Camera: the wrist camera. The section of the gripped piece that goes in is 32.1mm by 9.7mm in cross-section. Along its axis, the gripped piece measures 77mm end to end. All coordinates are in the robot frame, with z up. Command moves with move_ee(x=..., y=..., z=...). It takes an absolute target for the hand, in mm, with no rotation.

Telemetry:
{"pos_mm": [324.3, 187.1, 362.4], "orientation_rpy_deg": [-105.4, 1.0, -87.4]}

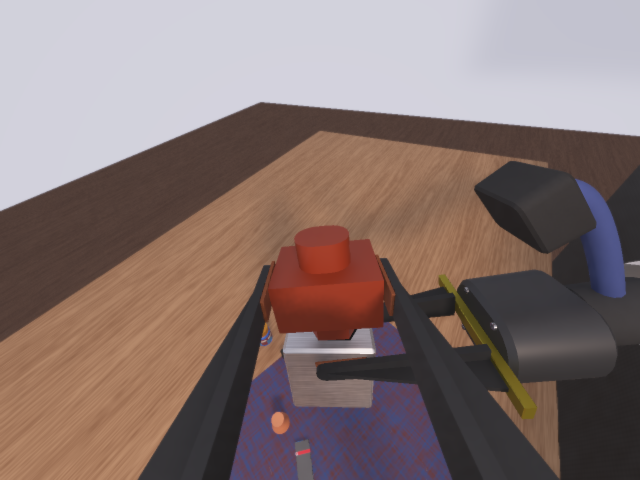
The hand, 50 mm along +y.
move_ee(x=324.3, y=237.1, z=362.4)

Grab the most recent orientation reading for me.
[-105.4, 1.0, -87.4]
